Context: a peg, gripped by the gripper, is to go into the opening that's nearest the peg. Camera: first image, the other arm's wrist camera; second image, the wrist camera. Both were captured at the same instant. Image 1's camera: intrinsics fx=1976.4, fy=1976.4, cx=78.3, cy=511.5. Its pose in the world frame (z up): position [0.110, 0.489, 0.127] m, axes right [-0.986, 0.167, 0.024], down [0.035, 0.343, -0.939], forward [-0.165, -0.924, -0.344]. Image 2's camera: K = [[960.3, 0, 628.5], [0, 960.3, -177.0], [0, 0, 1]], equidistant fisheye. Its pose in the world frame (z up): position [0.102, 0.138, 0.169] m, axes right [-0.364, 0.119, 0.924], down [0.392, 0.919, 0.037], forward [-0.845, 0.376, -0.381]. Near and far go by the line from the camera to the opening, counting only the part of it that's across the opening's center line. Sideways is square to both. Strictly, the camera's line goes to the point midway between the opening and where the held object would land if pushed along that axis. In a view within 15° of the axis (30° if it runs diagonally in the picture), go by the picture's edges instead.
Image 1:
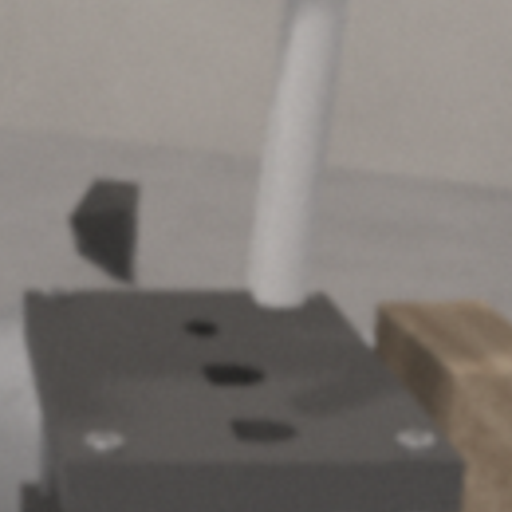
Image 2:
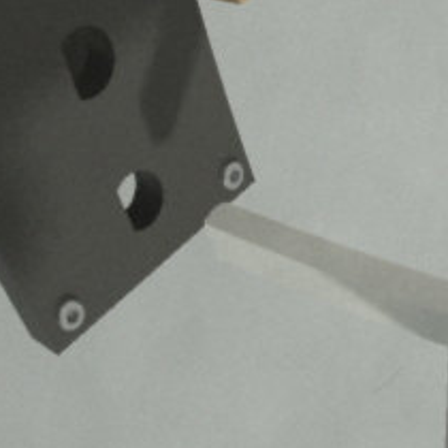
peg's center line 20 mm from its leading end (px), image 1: (291, 151)
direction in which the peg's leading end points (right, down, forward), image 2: [-0.95, -0.10, 0.31]
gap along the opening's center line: 19 mm
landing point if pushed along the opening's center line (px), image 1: (263, 430)
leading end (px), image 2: (219, 230)
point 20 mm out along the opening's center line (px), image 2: (220, 235)
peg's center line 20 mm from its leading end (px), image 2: (321, 270)
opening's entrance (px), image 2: (139, 200)
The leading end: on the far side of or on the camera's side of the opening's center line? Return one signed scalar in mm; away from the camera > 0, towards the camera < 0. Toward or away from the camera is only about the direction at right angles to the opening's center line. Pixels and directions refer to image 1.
0
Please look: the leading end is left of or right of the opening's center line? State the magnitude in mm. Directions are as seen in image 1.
1 mm right
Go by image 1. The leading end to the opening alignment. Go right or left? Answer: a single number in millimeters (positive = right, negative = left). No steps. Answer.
-1
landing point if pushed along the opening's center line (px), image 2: (143, 197)
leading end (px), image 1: (271, 296)
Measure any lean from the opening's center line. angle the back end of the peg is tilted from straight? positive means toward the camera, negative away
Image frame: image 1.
+4.1°
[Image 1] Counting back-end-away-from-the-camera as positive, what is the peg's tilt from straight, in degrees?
-4.1 degrees
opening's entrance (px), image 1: (257, 430)
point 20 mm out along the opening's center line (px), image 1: (265, 288)
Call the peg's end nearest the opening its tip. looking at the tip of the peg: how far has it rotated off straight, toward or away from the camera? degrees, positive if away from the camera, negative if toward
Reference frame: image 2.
-5.8°
